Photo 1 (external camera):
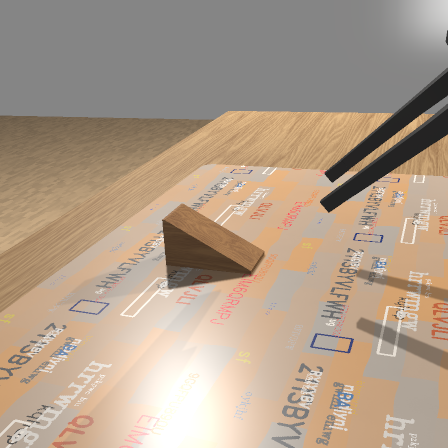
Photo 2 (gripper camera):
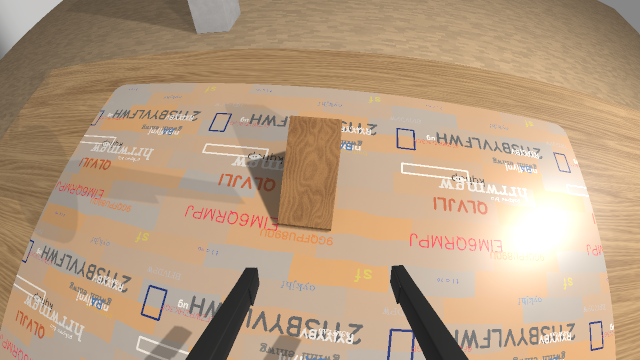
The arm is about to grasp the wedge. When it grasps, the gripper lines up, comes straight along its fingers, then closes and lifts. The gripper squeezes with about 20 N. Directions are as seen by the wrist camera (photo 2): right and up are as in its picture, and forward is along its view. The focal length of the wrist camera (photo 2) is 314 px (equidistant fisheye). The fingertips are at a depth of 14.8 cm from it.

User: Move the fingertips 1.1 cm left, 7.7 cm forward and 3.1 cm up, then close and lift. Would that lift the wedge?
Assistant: Yes

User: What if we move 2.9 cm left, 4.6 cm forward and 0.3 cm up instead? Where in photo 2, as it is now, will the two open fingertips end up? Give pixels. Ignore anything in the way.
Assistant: (228, 248) and (329, 248)

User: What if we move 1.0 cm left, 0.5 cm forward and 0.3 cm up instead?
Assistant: (241, 266) and (369, 265)

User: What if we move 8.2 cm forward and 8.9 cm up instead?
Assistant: (279, 123) and (366, 121)

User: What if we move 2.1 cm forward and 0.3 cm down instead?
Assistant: (266, 269) and (382, 267)
